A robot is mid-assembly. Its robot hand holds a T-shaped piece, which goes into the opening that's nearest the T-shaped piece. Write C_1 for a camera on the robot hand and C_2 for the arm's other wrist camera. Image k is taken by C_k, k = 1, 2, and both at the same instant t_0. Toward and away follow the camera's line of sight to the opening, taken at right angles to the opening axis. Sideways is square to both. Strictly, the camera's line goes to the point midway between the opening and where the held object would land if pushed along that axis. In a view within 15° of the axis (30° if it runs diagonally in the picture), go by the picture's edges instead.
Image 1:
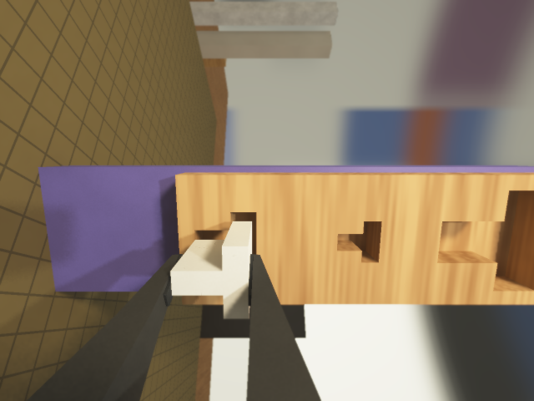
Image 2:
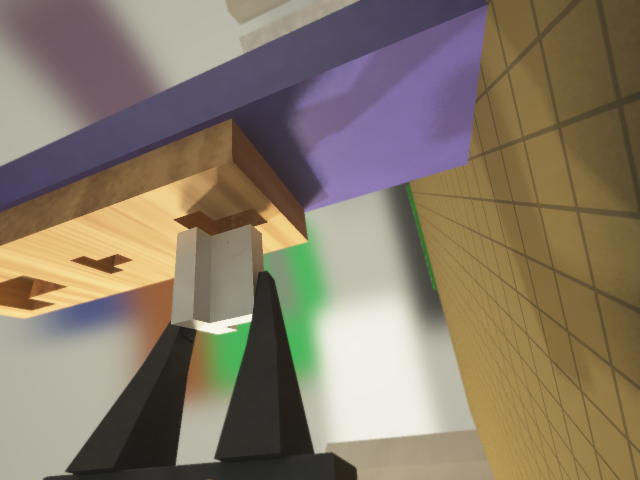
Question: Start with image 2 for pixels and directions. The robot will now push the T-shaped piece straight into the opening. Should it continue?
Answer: Yes. It's lined up and straight, so guide it straight in.
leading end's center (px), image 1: [223, 248]
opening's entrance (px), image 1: [225, 242]
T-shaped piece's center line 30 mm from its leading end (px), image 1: [212, 275]
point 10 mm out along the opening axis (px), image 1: [223, 249]
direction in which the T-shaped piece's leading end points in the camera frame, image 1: [0.00, -0.17, 0.99]
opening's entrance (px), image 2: [228, 225]
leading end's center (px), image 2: [227, 237]
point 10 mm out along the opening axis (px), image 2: [228, 246]
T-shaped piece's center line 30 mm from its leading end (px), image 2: [227, 307]
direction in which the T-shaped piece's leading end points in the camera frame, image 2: [-0.12, -0.89, 0.44]
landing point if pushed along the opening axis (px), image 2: [227, 224]
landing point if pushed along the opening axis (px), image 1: [225, 244]
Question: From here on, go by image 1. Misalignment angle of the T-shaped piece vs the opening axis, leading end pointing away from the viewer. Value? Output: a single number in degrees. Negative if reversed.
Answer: 0
